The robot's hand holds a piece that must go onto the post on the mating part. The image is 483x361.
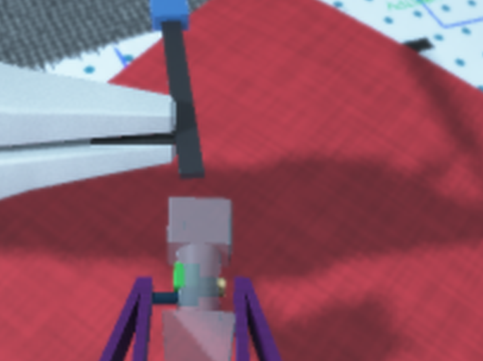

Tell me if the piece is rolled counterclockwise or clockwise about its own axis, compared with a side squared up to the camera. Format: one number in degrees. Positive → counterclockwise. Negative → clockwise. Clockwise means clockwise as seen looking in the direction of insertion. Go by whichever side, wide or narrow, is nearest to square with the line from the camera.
-3

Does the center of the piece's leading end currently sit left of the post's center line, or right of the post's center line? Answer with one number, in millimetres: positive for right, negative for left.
0.6

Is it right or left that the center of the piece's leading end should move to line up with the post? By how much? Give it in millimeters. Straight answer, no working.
0.6 mm left

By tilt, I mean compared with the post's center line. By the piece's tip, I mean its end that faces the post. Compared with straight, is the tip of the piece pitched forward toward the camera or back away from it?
The tip is pitched forward toward the camera.

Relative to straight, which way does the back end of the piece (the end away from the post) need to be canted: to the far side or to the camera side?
Camera side

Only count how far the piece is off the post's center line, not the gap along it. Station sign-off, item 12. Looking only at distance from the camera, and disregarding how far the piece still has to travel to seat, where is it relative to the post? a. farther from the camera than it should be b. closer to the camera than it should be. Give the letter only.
b

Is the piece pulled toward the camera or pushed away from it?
pulled
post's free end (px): [192, 175]
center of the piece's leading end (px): [199, 209]
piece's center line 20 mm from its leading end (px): [198, 293]
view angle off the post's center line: 45°
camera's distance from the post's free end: 16.5 cm
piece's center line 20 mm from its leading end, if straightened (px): [210, 285]
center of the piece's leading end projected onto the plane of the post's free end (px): [194, 169]
